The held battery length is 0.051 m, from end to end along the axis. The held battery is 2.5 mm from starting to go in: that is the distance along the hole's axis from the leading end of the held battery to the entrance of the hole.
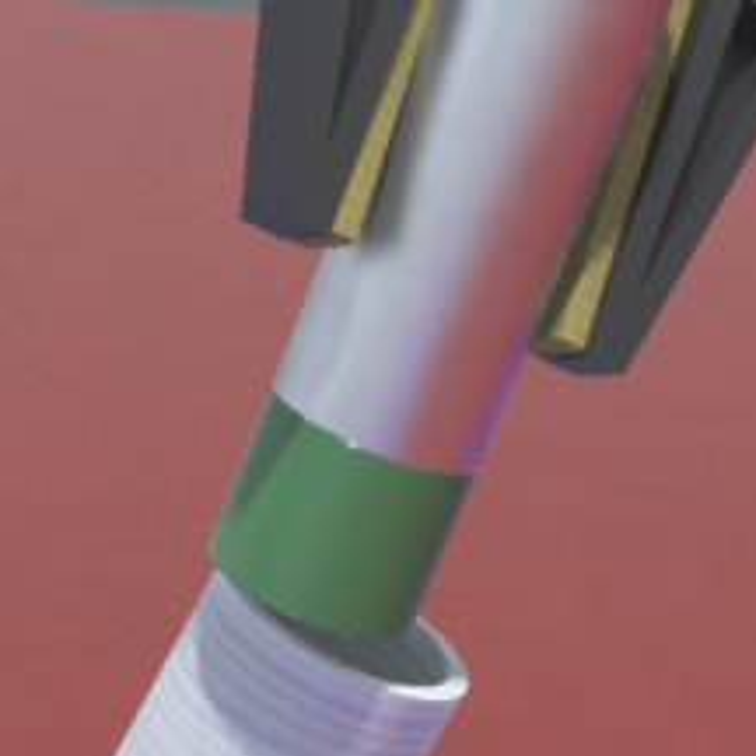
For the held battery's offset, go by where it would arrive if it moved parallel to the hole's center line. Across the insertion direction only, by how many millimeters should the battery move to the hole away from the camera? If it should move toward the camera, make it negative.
+5.9 mm

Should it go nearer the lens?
No

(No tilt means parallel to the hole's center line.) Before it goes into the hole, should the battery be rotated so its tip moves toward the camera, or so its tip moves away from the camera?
It should be rotated so its tip moves away from the camera.
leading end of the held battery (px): (308, 591)
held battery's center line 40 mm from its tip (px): (544, 11)
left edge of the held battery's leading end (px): (208, 549)
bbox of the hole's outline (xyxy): [241, 553, 449, 687]
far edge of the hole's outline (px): (364, 586)
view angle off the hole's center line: 71°
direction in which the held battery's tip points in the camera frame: [-0.36, 0.86, 0.35]
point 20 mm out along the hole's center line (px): (488, 365)
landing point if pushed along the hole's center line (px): (291, 623)
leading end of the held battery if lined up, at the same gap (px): (363, 588)
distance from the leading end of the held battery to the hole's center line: 6.7 mm
